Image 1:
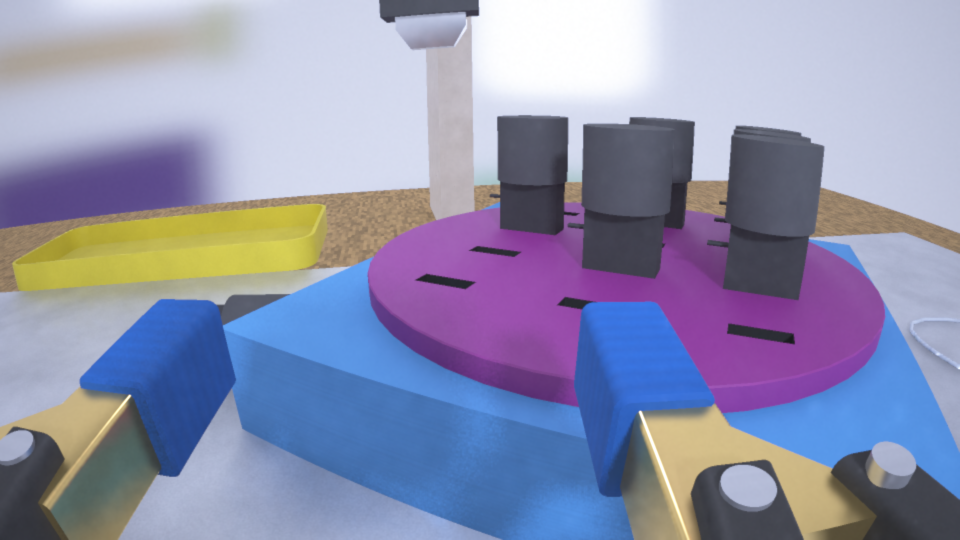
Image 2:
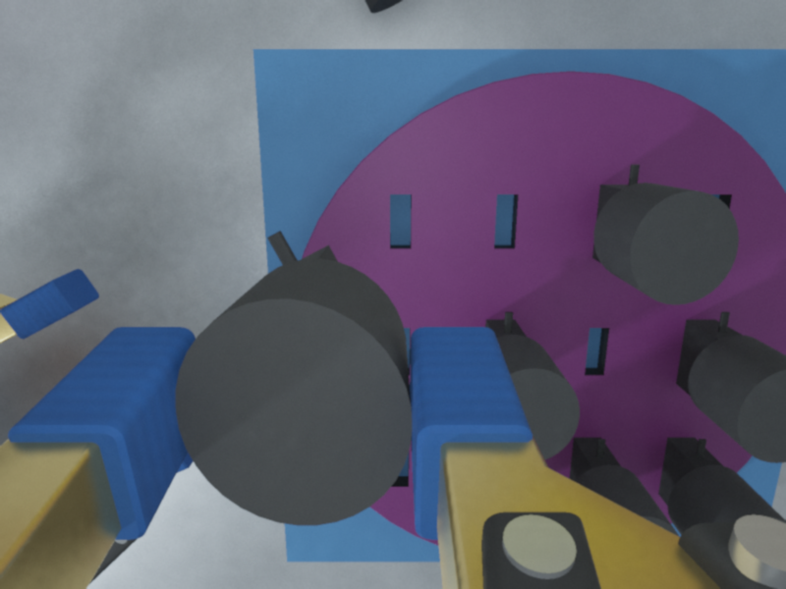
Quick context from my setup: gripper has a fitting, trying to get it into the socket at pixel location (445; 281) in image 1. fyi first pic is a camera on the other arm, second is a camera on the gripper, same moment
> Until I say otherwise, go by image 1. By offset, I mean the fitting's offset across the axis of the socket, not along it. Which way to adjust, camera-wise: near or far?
Far.
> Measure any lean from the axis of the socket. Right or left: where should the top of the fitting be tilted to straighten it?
right
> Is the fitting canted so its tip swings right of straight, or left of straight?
Right
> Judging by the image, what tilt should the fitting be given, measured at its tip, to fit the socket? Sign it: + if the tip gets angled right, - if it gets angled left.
-2°
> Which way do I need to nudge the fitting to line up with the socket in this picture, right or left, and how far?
Right, 2 mm
